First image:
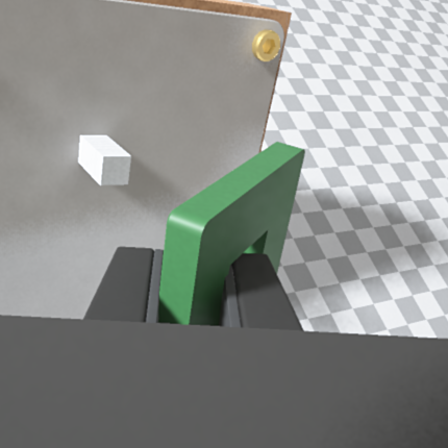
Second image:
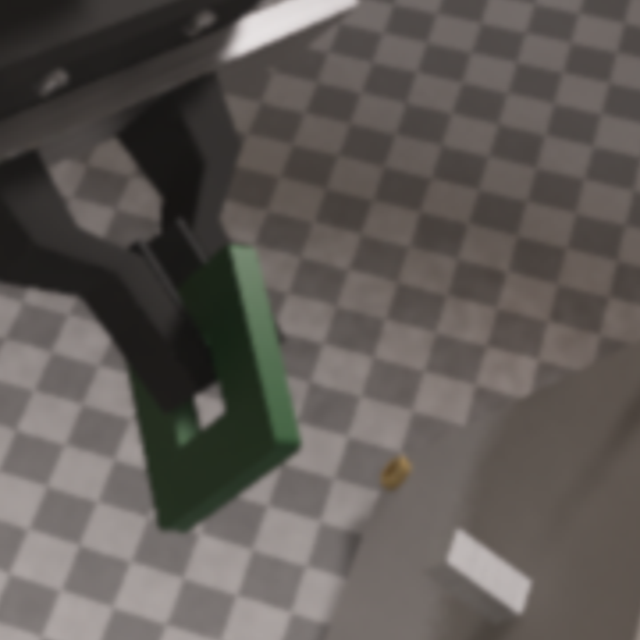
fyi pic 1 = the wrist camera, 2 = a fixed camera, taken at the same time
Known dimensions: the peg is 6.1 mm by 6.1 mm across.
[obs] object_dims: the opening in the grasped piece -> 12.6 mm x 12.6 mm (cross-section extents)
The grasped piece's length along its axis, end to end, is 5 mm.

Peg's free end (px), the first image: [115, 170]
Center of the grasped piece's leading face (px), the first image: [214, 272]
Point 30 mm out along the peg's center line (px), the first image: [181, 233]
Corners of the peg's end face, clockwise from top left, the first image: [102, 156], [131, 156], [127, 184], [100, 185]
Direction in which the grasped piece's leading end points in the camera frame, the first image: [-0.85, -0.35, 0.40]
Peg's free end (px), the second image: [439, 550]
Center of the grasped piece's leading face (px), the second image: [219, 392]
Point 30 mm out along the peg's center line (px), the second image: [284, 438]
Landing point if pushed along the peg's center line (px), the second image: [437, 549]
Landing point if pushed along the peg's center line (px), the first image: [113, 174]
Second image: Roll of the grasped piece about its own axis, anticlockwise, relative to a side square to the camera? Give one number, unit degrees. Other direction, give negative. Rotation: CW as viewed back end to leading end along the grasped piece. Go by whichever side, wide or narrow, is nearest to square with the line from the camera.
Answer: 28
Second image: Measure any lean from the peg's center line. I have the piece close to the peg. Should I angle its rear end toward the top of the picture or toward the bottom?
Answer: Top
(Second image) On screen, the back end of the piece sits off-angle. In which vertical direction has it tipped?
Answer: Down
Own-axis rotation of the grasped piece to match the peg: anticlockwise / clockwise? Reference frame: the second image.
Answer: Clockwise
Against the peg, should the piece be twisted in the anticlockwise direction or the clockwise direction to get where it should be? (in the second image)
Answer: clockwise
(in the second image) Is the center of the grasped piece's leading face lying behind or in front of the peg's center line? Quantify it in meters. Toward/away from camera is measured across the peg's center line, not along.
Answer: Behind, 0.001 m
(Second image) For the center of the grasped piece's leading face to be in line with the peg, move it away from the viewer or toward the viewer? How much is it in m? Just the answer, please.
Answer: Toward, 0.001 m
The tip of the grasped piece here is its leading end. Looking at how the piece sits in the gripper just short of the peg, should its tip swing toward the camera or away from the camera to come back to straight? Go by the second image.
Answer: Its tip should swing 21° toward the camera.
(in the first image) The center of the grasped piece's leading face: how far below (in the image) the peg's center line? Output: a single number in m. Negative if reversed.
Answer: 0.001
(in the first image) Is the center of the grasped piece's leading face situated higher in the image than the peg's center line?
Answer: No
